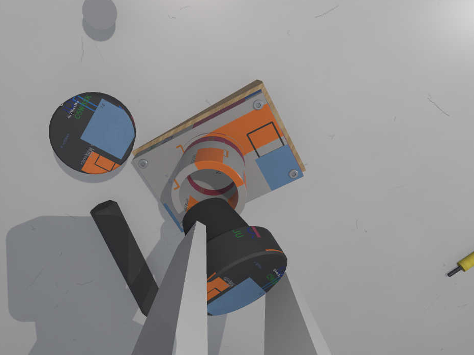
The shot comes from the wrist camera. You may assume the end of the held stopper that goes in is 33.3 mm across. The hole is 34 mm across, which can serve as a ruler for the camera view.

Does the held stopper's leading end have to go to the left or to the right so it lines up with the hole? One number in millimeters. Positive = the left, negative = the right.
+0.1

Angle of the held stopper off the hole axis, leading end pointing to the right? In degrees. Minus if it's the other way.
-29

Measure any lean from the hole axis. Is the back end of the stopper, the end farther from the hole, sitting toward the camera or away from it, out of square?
Away from it

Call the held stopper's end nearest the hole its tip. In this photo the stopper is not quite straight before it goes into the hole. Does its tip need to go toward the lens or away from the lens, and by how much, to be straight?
Away from the lens, 19°

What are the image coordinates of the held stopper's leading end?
(206, 215)

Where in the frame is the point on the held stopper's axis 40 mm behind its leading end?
(239, 279)

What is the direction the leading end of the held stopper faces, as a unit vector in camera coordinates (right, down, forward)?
[-0.43, -0.66, 0.62]

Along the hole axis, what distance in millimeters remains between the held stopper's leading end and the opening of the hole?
21.8 mm

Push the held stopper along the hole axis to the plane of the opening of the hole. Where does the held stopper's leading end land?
(208, 196)

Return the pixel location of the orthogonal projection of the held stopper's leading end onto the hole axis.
(205, 215)
